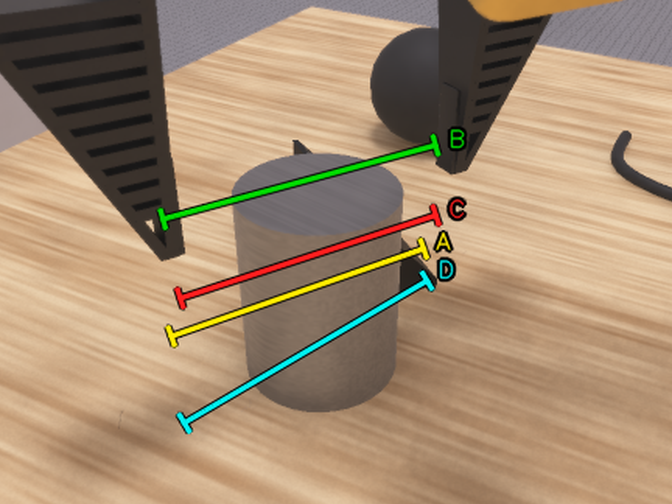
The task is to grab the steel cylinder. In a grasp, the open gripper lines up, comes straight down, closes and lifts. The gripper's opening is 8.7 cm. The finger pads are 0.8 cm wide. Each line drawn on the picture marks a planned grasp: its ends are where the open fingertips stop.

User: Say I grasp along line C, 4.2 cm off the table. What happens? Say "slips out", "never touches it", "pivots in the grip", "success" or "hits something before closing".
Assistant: success
